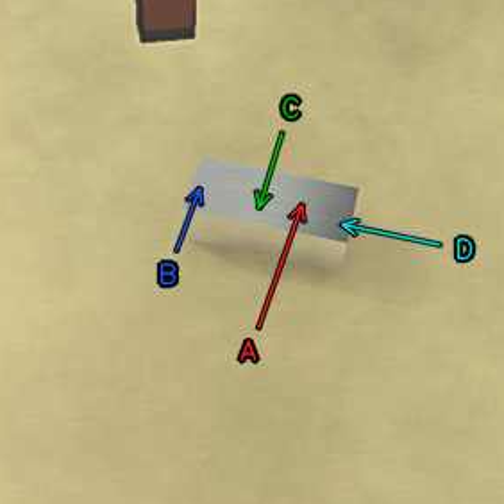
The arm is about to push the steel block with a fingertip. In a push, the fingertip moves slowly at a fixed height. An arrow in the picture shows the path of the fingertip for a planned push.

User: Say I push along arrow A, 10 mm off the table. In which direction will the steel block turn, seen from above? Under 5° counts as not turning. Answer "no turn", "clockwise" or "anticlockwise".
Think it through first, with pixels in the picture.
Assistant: The push goes from [258, 328] to [301, 205].
In the picture, it goes mostly up.
The center of mass is at [269, 212]. Projected to the push's height, it's at [270, 208].
The push's line passes right of the center of mass.
Pushing up, right of the center of mass, turns it counterclockwise.
Answer: anticlockwise
